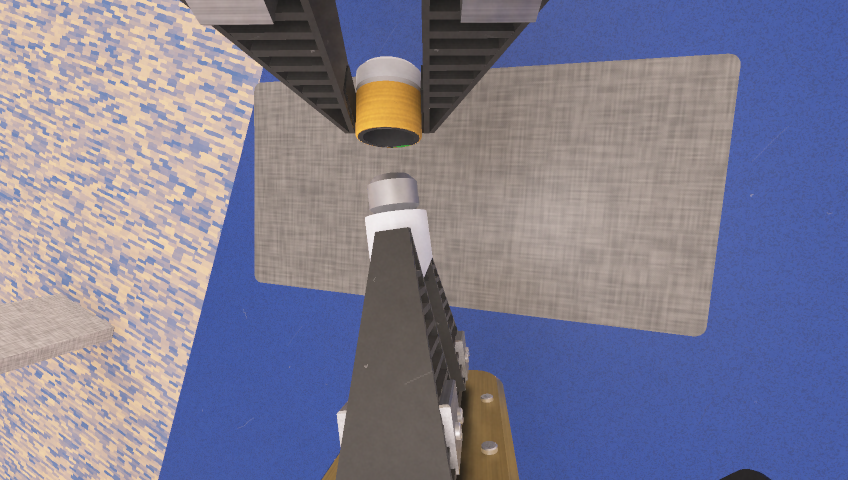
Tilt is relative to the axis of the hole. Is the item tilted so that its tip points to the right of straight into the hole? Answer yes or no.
no

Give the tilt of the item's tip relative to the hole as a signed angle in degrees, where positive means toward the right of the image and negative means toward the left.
-7°

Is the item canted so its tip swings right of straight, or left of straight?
Left

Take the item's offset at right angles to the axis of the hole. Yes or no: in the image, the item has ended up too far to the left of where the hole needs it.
No

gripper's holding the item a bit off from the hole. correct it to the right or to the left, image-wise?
to the left

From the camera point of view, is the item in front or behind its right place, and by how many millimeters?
Behind, 4 mm

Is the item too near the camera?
No
